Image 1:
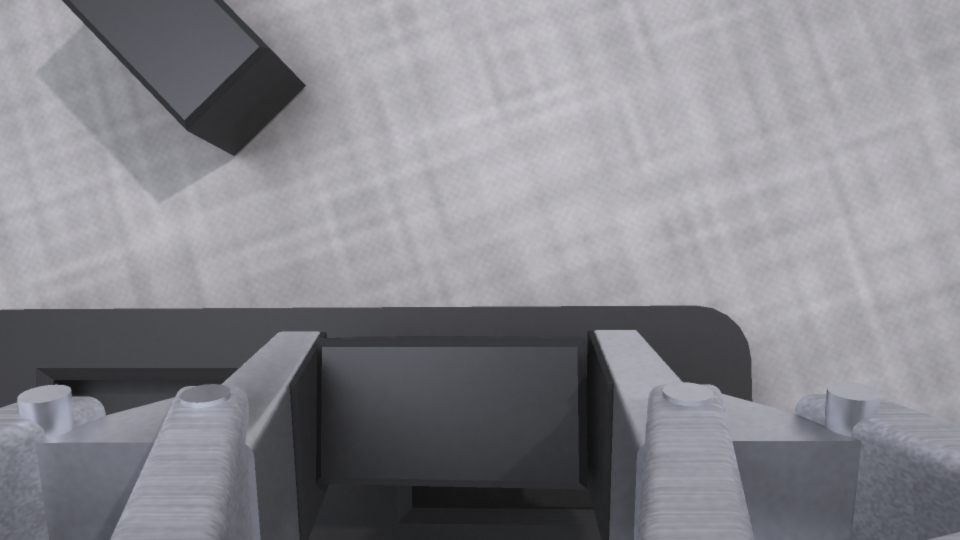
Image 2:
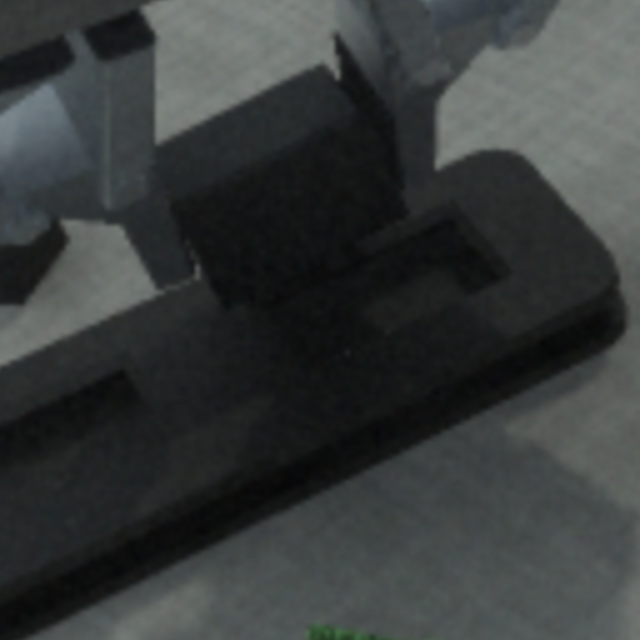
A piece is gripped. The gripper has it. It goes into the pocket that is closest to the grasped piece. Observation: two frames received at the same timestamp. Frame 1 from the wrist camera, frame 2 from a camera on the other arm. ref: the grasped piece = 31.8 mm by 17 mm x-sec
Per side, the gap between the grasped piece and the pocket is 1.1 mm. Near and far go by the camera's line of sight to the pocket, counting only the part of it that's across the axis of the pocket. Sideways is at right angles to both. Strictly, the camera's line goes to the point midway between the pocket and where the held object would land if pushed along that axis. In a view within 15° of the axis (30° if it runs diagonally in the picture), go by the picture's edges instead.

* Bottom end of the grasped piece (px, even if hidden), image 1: [471, 396]
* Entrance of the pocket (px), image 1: [523, 445]
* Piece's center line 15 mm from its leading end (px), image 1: [456, 406]
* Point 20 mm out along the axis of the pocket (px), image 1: [523, 470]
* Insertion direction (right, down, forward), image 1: [0.06, 0.06, 1.00]
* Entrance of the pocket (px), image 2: [377, 285]
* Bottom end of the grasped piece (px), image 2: [300, 238]
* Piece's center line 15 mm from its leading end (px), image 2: [266, 166]
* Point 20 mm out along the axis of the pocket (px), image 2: [343, 189]
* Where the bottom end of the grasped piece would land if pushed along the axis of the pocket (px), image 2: [315, 277]
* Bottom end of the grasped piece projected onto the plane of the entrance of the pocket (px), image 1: [475, 391]

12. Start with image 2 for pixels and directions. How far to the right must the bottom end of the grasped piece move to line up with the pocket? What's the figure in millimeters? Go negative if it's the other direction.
9

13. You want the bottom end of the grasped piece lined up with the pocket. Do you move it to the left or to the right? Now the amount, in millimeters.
9 mm right

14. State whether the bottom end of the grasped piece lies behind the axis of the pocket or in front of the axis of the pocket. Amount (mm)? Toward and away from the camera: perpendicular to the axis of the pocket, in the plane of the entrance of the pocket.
7 mm behind

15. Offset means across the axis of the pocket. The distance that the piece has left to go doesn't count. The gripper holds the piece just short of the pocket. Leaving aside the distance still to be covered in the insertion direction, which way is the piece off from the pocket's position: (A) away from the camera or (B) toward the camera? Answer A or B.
A

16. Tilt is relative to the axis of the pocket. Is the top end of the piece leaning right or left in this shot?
Left.

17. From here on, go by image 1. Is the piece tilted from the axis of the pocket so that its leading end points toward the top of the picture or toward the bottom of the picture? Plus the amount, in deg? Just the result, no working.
1 deg down

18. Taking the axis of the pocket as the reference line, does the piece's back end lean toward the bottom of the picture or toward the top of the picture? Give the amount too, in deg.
1 deg up
